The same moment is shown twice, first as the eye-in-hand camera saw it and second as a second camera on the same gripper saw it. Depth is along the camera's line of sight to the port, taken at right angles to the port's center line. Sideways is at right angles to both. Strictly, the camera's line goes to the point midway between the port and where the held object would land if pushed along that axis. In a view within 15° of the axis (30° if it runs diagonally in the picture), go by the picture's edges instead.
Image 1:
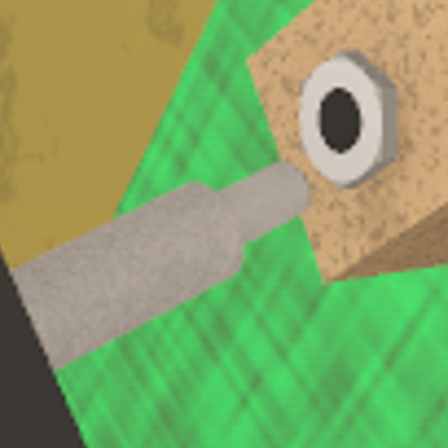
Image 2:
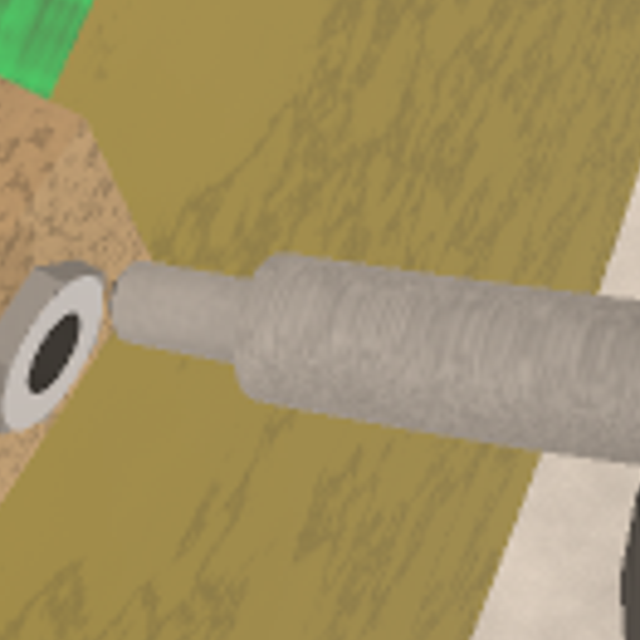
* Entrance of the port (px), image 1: [339, 120]
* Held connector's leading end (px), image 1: [297, 183]
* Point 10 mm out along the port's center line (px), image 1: [259, 126]
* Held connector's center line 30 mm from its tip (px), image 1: [43, 315]
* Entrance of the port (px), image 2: [54, 353]
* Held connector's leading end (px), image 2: [124, 299]
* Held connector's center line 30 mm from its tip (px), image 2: [558, 371]
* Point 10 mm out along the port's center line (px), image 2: [181, 419]
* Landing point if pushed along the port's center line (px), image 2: [77, 274]
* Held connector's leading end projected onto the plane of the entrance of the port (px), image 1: [326, 180]

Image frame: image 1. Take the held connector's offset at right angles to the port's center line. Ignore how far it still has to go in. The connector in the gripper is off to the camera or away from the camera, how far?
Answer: Away from the camera, 2.7 mm.

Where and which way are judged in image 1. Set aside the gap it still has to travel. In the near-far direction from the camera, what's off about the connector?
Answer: It's too far from the camera.

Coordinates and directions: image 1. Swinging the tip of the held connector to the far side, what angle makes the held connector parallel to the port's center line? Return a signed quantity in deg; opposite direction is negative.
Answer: 4

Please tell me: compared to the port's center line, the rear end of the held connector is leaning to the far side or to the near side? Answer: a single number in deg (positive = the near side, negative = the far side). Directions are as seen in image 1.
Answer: -4

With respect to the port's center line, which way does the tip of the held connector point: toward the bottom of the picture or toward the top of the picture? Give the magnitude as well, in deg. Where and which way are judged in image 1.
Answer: Up, 18 degrees
